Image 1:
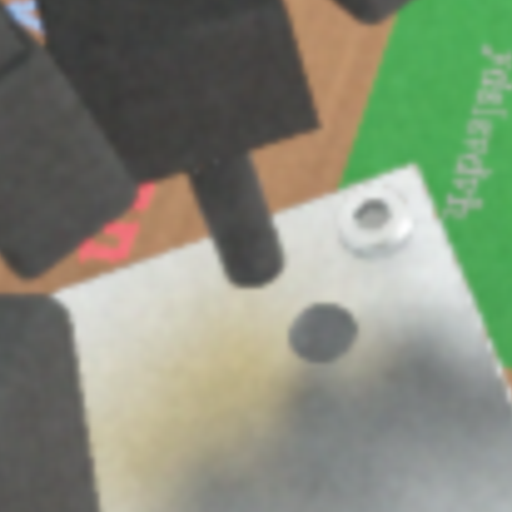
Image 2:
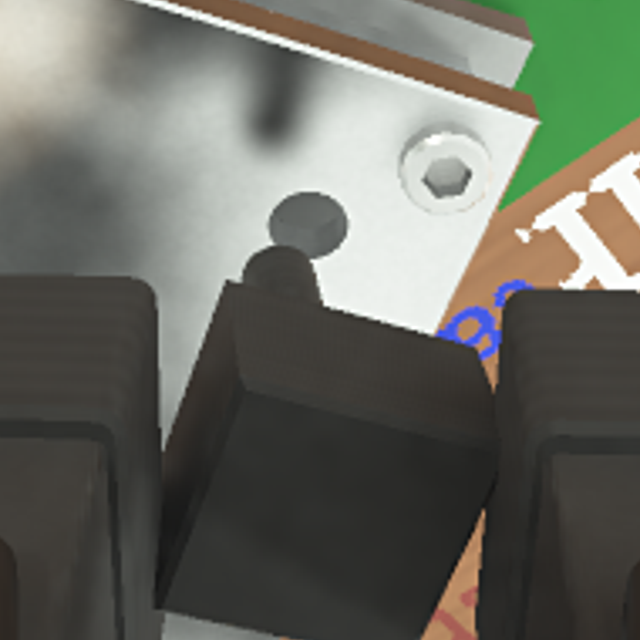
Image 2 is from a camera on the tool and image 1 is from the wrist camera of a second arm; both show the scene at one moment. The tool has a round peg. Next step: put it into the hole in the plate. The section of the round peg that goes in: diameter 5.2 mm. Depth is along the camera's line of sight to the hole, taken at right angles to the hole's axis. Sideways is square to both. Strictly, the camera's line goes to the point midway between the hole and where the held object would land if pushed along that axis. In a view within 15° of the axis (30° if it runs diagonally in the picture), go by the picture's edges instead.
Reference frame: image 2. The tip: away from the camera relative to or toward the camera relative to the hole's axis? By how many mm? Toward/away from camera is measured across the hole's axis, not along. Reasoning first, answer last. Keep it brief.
Image 2: tip at (278,278), hole at (308,226)
Image 1: tip at (255,264), hole at (322,332)
Let g be the gap along the axis, d the offset away from image 2's camera, and s the offset to the right in image 2
s ≈ -2.3 mm
In image 2 it looks 3.5 mm out along the axis: 0.52 g + 0.85 d + 0.01 s = 3.5
In image 1 it looks 7.1 mm out along the axis: 0.53 g - 0.8 d + 0.29 s = 7.1
Solving: g = 10.9 mm, d = -2.5 mm
Final answer: Toward, 2.5 mm
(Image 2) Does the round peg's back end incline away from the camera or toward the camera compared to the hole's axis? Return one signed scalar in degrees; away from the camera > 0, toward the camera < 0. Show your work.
If it were straight, the round peg would be seen about 33° from end-on
It's seen about 27° from end-on
Its back end leans 33 - 27 = 6° toward the camera, so its tip points away from the camera
Final answer: -6
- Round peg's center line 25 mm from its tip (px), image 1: (170,33)
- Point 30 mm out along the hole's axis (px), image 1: (239,125)
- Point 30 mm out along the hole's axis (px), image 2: (322,482)
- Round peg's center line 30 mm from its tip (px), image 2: (329,526)
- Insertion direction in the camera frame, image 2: [0.00, -0.57, 0.82]
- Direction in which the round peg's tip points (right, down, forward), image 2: [-0.07, -0.47, 0.88]
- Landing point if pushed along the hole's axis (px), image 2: (276,198)
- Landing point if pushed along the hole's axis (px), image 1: (284,330)
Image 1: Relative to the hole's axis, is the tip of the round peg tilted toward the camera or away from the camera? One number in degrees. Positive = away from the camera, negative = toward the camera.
-8
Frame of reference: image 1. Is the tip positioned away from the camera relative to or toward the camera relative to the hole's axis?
Away
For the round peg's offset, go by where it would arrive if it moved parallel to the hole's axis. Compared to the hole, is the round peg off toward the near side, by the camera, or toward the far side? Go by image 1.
Toward the far side, 1.6 mm.
